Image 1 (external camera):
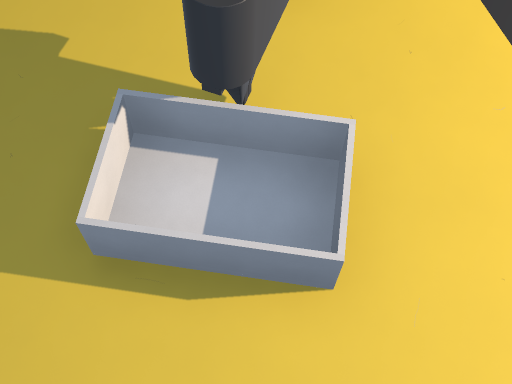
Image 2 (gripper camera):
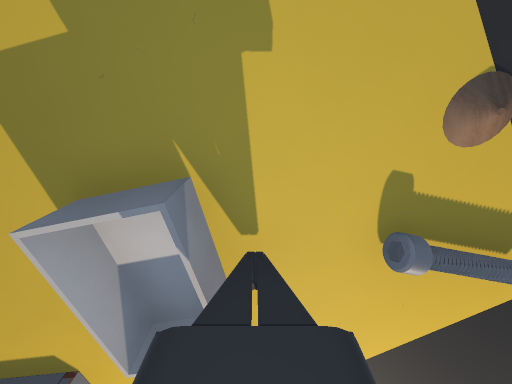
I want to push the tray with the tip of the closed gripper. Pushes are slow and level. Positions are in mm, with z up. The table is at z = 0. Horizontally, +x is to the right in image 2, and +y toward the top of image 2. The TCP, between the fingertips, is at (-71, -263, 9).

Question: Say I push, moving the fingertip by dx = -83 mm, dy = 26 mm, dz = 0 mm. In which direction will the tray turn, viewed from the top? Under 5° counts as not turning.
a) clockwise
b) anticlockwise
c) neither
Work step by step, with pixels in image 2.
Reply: The push goes from (255, 254) to (149, 228).
In image 2, it goes mostly left.
The center of mass is at (160, 277). Projected to the push's height, it's at (164, 270).
The push's line passes above the center of mass.
Pushing left, above the center of mass, turns it counterclockwise.
Answer: b
